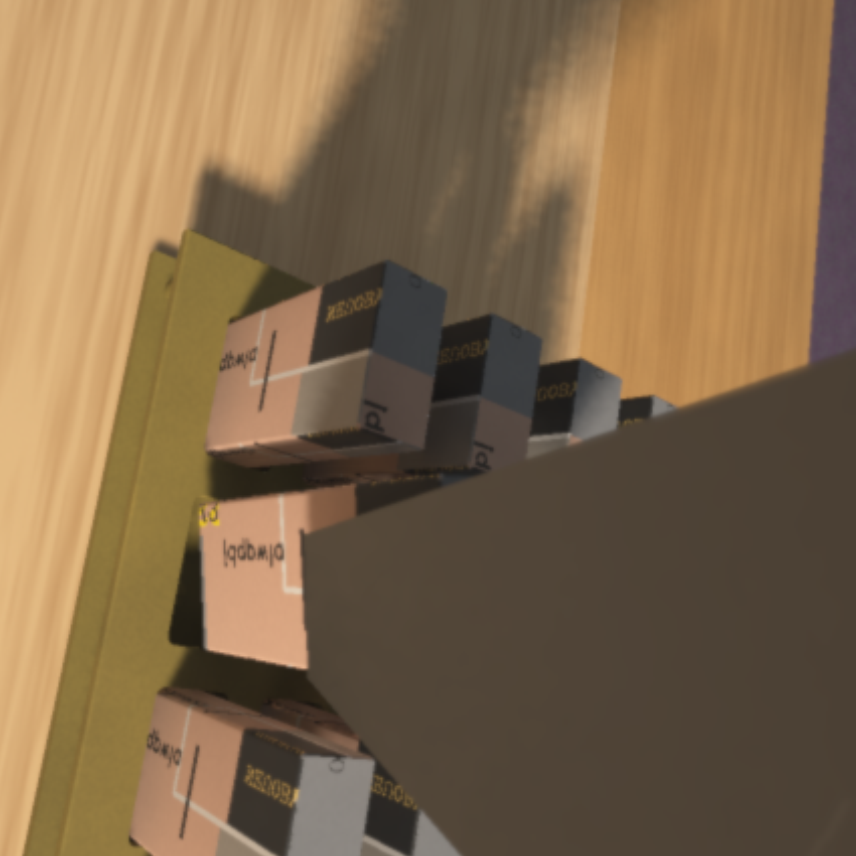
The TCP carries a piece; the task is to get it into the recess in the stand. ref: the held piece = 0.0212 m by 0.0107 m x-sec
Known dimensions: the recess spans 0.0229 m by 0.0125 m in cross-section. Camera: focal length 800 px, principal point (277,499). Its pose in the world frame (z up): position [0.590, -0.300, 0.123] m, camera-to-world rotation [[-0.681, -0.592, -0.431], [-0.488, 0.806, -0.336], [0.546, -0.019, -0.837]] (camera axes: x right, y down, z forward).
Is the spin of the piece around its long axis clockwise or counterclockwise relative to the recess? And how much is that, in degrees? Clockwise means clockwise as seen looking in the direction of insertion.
Counterclockwise, 13°
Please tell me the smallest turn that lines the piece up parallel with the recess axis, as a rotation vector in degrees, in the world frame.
[-2, -1, 0]
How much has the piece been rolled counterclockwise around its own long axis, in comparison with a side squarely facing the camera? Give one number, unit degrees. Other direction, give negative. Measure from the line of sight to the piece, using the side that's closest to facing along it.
5
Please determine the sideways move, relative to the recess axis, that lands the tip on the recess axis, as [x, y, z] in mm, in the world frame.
[-0.4, 0.3, 0.0]
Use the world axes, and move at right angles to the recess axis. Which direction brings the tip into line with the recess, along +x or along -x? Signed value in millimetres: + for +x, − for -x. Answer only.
-0.4
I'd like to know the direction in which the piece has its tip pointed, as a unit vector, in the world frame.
[-0.02, 0.04, -1.00]
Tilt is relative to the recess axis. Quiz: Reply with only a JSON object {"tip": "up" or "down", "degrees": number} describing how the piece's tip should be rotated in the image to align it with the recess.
{"tip": "up", "degrees": 3}
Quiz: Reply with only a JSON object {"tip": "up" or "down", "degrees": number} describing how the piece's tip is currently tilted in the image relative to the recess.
{"tip": "down", "degrees": 3}
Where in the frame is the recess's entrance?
(216,574)
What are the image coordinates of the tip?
(233,574)
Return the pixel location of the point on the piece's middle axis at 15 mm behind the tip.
(290,575)
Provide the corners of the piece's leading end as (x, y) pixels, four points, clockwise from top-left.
(198,503), (260,502), (266,641), (203,650)
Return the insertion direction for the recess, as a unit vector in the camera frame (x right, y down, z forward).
[-0.55, 0.02, 0.84]
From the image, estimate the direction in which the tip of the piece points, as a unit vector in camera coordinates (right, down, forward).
[-0.55, 0.06, 0.83]
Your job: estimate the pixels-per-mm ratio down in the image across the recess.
6.5
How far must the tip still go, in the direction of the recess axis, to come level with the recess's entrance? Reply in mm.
5.4 mm
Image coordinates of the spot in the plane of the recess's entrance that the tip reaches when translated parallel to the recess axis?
(215,571)
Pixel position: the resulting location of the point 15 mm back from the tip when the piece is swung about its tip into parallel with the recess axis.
(289,580)
